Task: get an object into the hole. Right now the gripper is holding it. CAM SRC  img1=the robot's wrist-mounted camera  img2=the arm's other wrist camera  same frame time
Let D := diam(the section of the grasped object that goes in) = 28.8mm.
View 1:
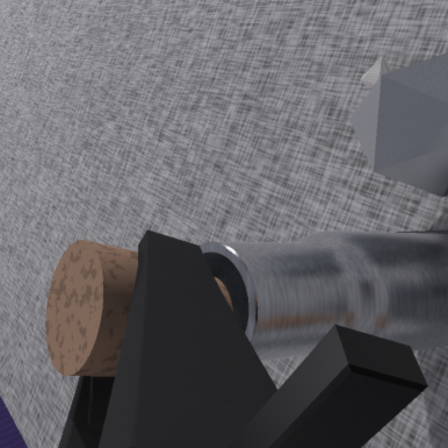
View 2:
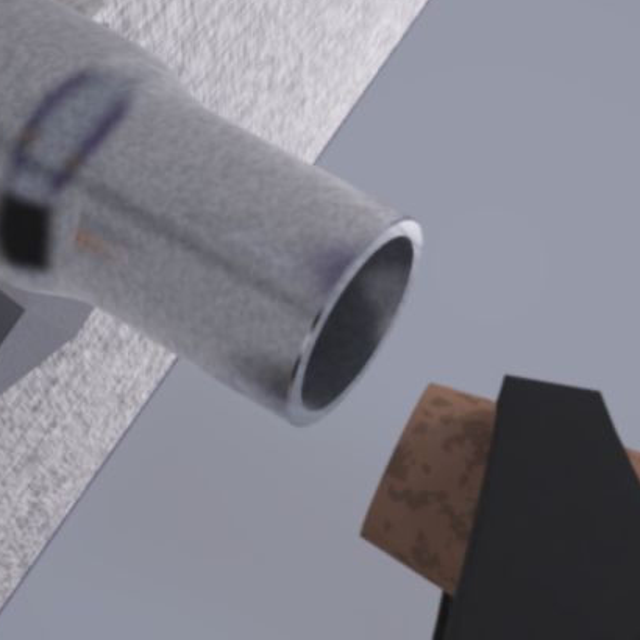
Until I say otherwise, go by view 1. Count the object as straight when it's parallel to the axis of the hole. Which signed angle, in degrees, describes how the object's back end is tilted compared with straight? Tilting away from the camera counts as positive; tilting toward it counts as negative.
+4°
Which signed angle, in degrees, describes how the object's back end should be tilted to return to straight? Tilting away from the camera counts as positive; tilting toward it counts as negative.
-4°
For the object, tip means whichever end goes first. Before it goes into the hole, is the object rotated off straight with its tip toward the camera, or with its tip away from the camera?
It's rotated with its tip toward the camera.
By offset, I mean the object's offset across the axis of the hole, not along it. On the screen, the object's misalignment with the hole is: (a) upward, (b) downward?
(b) downward
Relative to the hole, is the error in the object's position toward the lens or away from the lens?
Toward the lens
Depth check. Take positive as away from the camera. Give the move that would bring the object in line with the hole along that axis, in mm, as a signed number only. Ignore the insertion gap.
+13.6
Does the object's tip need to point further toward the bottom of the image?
No
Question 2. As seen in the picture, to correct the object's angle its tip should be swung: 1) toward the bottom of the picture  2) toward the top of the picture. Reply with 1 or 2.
2
